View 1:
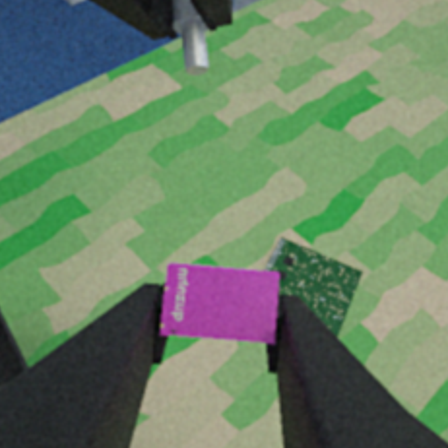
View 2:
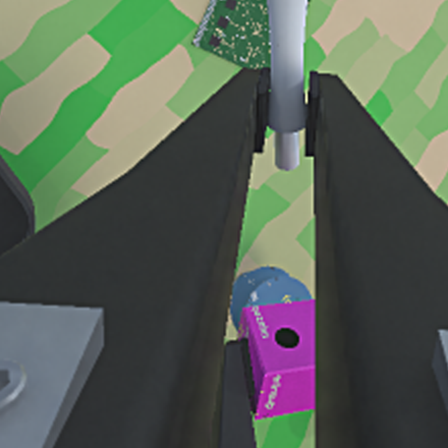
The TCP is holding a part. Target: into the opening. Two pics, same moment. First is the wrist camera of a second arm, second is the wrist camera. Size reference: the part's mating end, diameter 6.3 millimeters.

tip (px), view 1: (197, 70)
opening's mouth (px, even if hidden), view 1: (210, 270)
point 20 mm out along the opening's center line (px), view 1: (217, 190)
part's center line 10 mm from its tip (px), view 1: (193, 34)
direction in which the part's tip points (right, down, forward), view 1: [0.11, 0.99, -0.08]
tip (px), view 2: (286, 163)
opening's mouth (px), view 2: (287, 337)
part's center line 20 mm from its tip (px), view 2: (287, 93)
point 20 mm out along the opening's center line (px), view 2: (300, 280)
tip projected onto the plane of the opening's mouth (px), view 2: (253, 326)
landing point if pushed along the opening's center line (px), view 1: (177, 270)
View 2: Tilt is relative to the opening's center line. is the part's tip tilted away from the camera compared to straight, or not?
yes
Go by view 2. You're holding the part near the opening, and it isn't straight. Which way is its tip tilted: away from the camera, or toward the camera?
away
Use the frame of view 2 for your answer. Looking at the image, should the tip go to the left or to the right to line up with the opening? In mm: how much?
9.9 mm right
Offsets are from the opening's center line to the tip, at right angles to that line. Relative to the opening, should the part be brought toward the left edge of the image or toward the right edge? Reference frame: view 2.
It should be brought toward the right edge.
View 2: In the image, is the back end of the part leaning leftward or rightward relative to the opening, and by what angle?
Leftward, 9°
